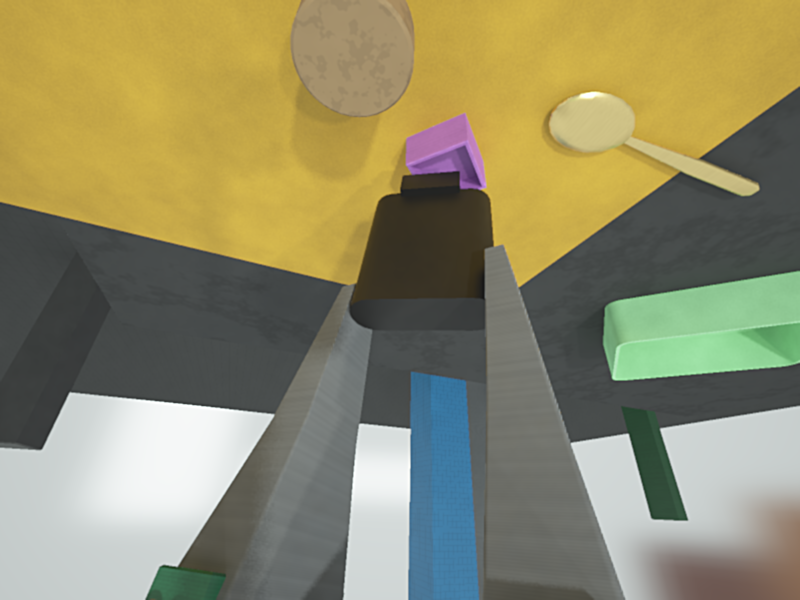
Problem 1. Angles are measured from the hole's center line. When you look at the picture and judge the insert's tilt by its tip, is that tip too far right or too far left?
The tip is too far right.
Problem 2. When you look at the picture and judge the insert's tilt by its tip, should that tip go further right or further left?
The tip should go further left.
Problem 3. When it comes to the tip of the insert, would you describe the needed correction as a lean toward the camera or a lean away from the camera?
Toward
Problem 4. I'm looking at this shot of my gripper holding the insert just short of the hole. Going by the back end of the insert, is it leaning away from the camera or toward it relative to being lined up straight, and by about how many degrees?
Toward the camera, 11°
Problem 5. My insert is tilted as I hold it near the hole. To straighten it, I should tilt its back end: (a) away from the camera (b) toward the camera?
a
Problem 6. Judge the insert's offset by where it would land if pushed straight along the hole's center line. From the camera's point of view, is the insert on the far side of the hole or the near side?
The far side
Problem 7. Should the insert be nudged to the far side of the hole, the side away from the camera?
No
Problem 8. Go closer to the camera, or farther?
Closer.
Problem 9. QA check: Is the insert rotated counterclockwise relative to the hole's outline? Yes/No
No
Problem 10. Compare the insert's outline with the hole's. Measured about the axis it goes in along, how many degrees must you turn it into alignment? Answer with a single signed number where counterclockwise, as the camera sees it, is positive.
+17 degrees
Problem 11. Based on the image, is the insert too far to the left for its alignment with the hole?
Yes
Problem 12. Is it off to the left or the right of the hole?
left
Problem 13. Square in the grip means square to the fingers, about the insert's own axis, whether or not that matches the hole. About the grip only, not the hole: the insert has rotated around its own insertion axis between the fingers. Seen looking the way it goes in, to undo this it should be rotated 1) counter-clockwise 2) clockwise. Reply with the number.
1
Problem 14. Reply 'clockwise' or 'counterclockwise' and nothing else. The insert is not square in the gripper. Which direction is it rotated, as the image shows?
clockwise
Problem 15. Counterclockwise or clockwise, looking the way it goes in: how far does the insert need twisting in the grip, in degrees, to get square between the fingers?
counterclockwise, 17 degrees
